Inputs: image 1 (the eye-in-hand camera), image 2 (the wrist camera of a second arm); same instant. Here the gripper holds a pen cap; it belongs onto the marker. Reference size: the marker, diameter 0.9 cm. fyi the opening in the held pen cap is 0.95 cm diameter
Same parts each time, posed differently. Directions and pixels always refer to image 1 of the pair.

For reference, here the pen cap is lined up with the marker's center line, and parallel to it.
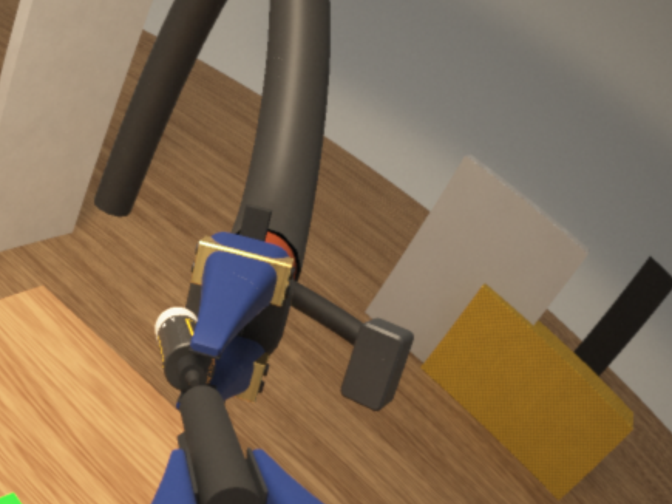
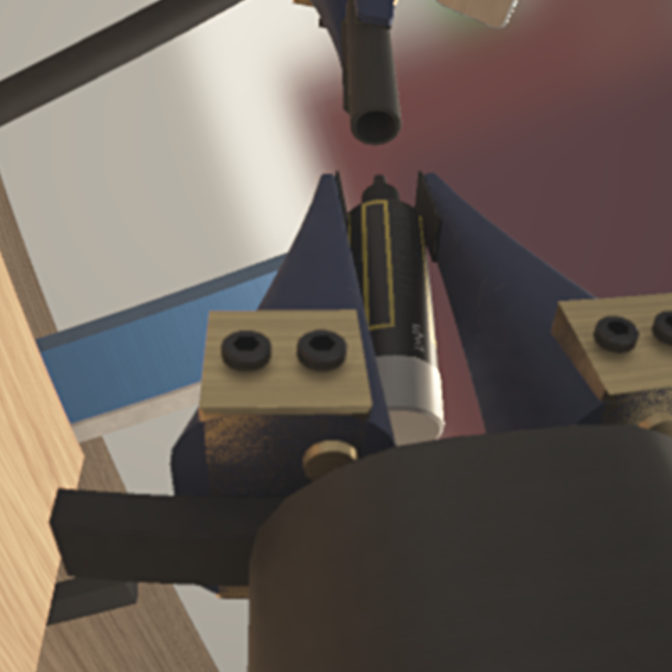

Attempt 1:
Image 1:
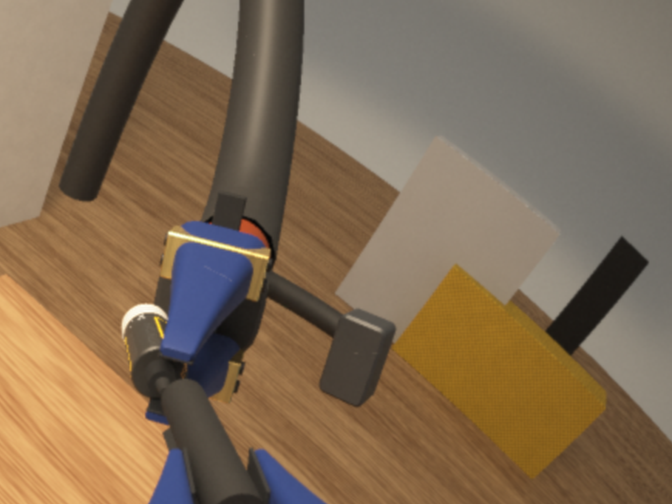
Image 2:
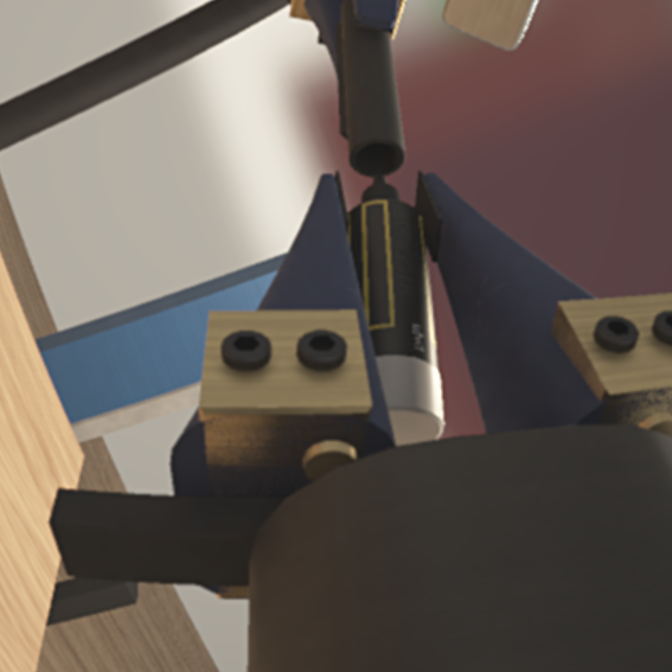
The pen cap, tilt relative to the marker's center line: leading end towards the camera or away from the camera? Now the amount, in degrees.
Towards, 3 degrees

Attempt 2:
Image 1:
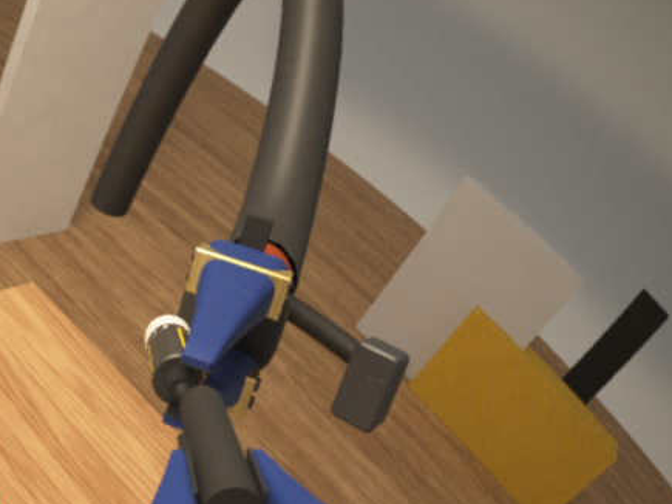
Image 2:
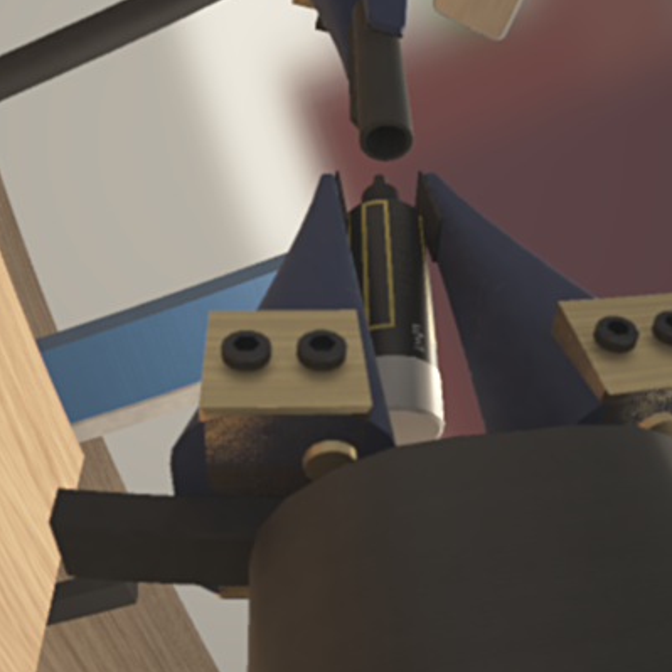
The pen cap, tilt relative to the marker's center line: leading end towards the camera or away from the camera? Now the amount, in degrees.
0 degrees
